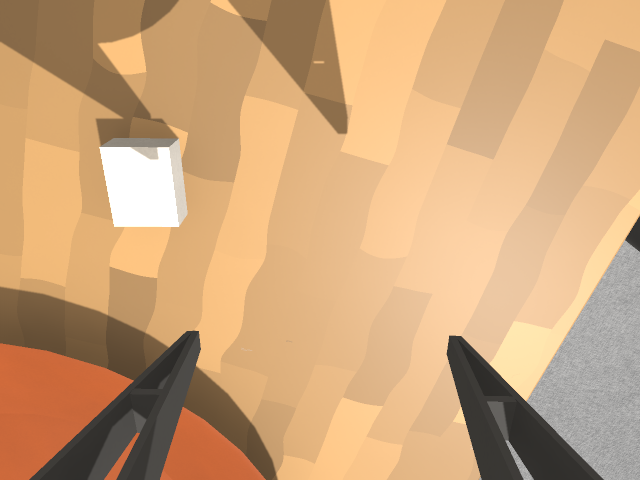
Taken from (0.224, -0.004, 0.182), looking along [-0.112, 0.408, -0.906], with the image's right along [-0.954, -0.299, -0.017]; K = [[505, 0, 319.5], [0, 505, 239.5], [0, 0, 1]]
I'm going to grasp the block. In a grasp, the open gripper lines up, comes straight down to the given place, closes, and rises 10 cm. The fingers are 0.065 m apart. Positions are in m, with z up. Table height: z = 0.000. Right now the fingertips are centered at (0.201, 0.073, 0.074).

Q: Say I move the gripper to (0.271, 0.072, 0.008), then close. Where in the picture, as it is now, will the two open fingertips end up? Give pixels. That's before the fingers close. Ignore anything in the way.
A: (55, 179) and (233, 181)

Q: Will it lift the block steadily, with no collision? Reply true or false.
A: true

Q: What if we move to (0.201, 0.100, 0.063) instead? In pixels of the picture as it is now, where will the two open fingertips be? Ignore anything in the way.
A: (190, 386) and (405, 390)

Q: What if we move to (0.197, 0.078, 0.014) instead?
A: (245, 257) and (419, 260)

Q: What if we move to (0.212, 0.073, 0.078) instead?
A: (154, 339) and (412, 344)

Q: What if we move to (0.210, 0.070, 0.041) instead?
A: (199, 263) and (405, 267)

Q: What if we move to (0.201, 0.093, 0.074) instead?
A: (185, 396) and (418, 401)

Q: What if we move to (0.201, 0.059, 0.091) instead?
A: (194, 336) and (491, 342)
